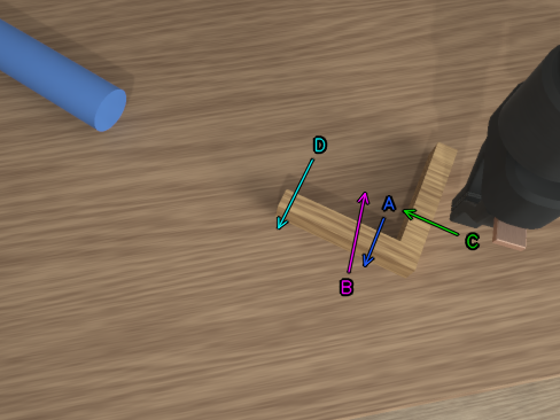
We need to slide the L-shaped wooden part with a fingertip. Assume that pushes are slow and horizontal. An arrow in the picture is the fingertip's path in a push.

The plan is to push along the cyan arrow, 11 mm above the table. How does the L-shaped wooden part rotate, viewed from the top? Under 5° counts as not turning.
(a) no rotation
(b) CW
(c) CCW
c
